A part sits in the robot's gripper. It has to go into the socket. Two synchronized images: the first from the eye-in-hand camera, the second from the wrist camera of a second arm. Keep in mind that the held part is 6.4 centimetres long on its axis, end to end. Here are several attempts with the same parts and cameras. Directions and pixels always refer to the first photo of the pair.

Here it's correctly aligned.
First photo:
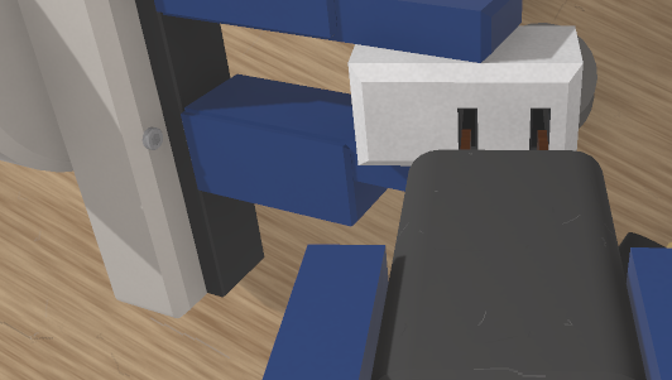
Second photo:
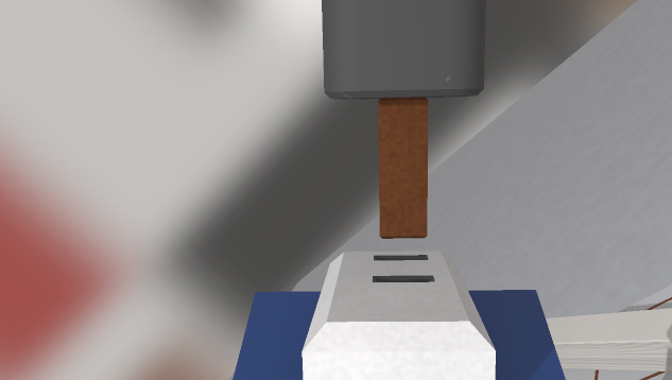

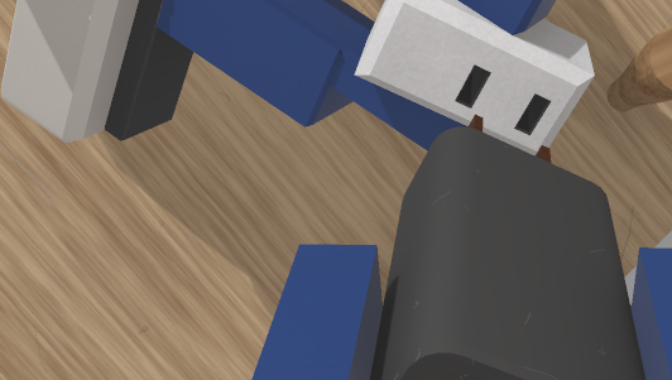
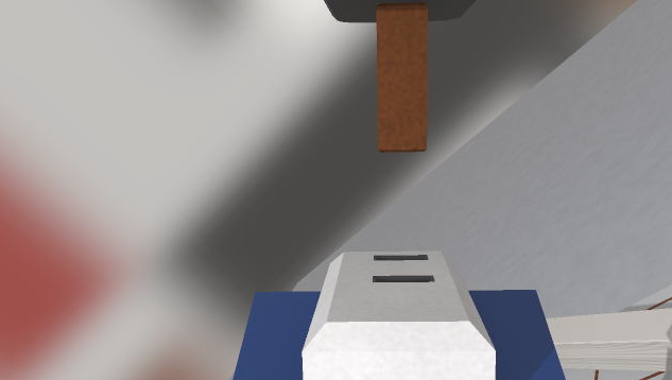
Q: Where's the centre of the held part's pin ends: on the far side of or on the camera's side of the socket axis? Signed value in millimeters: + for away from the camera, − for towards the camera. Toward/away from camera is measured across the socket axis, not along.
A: 0

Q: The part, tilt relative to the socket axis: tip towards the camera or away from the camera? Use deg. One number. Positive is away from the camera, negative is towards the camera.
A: 0

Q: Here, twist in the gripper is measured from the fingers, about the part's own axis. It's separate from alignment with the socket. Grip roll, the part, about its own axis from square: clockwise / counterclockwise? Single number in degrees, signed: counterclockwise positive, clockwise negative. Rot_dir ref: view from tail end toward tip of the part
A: -27

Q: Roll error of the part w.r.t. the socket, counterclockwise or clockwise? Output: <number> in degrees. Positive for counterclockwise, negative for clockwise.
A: 0
